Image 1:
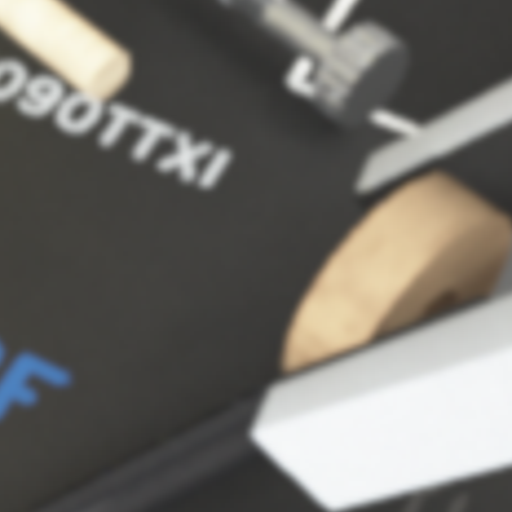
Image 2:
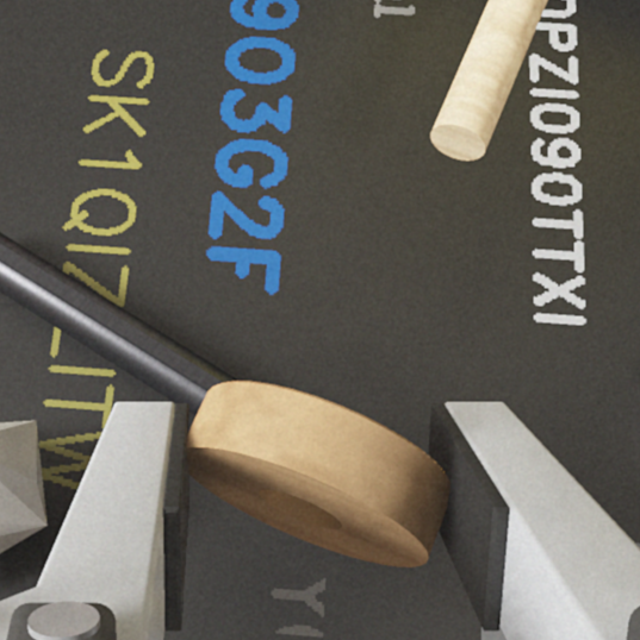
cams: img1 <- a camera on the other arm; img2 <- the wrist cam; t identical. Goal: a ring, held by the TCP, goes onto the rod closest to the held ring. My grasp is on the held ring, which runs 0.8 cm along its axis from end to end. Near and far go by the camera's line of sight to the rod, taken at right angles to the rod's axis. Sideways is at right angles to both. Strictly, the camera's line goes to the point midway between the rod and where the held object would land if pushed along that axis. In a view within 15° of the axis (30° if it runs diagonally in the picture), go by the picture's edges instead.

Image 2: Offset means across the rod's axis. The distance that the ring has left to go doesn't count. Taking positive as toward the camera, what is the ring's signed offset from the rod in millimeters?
+0.6 mm
